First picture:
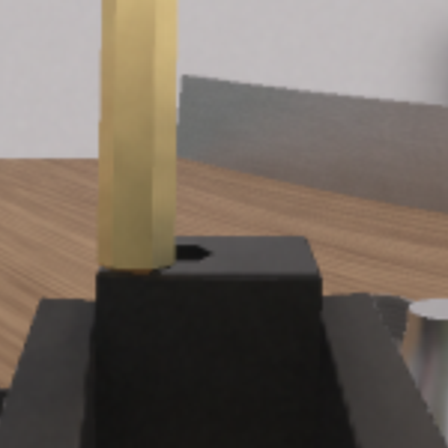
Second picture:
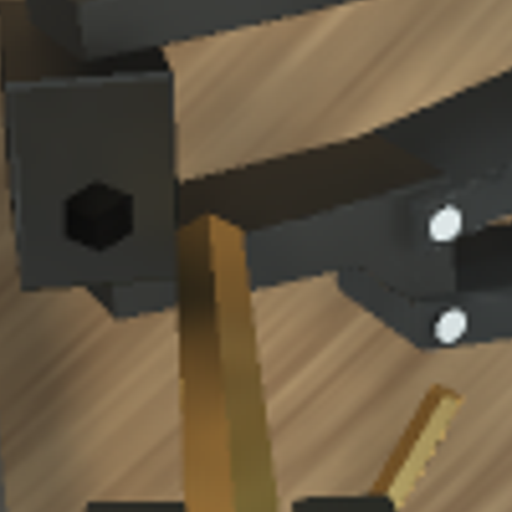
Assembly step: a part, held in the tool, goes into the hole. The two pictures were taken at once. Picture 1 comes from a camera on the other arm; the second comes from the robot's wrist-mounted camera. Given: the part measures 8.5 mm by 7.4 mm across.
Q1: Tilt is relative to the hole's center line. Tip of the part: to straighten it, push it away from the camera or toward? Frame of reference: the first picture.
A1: Away
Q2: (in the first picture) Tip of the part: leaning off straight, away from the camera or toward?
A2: Toward
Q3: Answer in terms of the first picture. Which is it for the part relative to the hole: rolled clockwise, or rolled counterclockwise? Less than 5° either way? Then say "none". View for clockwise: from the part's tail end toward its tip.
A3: none
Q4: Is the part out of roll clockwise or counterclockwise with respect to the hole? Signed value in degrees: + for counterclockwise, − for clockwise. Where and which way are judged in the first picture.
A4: -2
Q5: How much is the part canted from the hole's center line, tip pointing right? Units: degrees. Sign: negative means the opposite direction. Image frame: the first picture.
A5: 0
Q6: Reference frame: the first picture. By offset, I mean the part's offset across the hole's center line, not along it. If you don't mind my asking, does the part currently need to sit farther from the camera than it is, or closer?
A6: farther
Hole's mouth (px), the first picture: (178, 253)
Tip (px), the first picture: (135, 267)
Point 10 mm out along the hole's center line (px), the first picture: (179, 175)
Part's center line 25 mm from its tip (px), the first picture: (138, 46)
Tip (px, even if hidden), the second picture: (208, 245)
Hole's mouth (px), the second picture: (98, 216)
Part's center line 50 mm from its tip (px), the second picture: (227, 480)
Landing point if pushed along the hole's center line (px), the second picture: (206, 240)
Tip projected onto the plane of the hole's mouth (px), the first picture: (135, 280)
